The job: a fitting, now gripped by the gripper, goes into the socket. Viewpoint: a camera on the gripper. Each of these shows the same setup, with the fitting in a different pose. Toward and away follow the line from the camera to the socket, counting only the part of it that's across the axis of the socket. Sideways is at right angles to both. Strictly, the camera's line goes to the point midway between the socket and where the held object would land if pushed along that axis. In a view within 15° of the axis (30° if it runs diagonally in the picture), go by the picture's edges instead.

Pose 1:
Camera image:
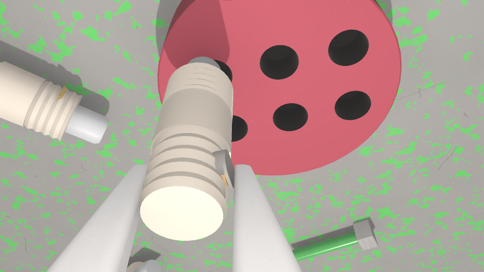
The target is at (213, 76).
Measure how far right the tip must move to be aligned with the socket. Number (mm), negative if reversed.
+5.9
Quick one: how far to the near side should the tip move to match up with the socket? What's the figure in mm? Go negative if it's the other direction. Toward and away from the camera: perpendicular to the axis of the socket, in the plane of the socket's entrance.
-4.2
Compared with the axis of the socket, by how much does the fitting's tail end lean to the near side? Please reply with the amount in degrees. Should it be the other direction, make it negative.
+1
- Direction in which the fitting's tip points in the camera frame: [0.00, -0.62, 0.78]
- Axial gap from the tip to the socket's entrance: 1.9 mm

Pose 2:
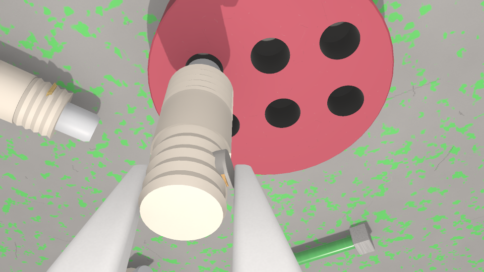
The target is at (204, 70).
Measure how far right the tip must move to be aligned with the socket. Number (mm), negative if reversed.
0.0
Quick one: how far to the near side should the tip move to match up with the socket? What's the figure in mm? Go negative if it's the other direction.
0.0
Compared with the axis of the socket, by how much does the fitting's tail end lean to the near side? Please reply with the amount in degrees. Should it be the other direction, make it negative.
0
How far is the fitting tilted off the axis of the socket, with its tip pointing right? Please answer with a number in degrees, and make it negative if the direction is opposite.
0
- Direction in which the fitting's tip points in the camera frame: [0.00, -0.61, 0.79]
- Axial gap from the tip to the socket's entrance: 2.1 mm

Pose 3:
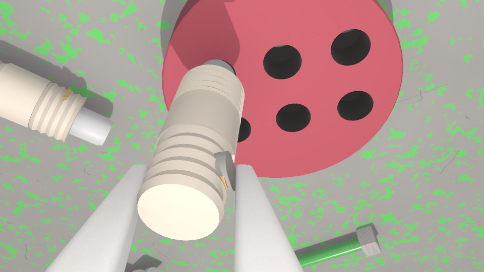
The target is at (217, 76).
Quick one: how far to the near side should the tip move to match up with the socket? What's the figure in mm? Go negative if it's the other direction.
-4.5
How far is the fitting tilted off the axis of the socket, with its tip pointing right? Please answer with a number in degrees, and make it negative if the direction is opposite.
+5
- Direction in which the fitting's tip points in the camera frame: [0.09, -0.60, 0.79]
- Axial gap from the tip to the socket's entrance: 4.7 mm

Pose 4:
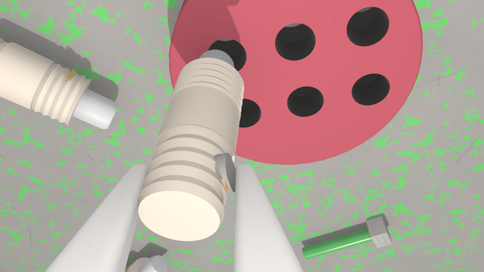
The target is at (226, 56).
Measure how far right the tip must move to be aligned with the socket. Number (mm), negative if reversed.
+5.0
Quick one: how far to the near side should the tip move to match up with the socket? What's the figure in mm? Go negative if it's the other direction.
+3.2
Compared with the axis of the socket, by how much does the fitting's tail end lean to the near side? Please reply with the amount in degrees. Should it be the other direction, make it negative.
-4
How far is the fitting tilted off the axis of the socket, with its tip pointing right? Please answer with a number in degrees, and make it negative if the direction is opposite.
+3
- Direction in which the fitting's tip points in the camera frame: [0.08, -0.67, 0.74]
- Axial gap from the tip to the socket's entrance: 2.8 mm

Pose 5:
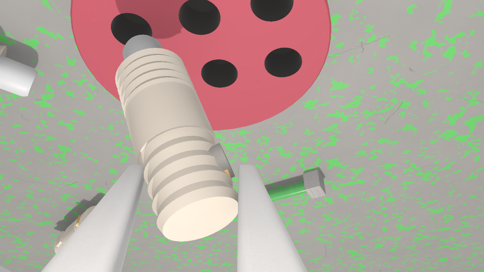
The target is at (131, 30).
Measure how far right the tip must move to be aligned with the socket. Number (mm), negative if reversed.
-7.1
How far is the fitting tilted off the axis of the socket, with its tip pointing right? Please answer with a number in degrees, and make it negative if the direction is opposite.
-20
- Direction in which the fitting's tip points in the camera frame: [-0.36, -0.73, 0.58]
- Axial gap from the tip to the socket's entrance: 12.9 mm

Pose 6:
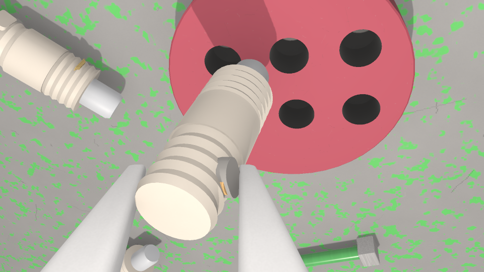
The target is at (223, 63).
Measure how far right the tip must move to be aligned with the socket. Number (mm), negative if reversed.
-17.3
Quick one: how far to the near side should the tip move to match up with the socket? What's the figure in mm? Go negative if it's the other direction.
-5.1
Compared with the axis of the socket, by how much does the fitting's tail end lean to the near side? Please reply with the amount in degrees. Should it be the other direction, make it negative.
-3
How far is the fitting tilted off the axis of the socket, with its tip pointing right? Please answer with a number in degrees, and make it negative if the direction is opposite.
+8
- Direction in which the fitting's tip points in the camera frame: [0.30, -0.60, 0.75]
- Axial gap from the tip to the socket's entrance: 9.4 mm

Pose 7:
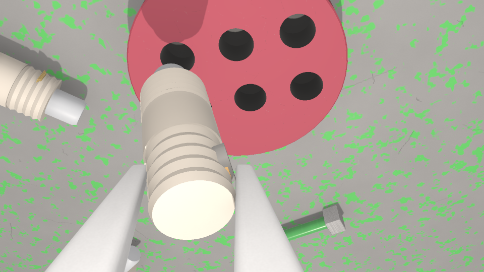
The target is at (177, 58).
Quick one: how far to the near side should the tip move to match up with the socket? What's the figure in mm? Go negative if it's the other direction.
-3.7
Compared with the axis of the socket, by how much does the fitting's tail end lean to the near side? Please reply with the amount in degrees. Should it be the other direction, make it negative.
+6
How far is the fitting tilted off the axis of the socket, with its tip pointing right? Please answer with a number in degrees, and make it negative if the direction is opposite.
-12
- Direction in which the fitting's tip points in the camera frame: [-0.22, -0.57, 0.79]
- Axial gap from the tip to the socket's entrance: 31.1 mm

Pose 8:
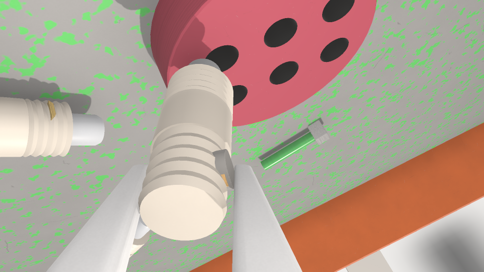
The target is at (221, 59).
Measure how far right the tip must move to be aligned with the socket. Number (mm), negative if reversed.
+12.1
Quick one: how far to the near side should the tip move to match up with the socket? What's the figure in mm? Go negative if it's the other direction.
-4.3
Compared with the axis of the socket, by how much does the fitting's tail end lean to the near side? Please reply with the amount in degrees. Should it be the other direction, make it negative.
+28
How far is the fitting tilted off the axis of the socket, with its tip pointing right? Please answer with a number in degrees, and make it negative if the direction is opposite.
+16
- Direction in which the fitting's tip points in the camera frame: [0.00, -0.61, 0.79]
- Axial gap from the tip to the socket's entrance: 5.7 mm
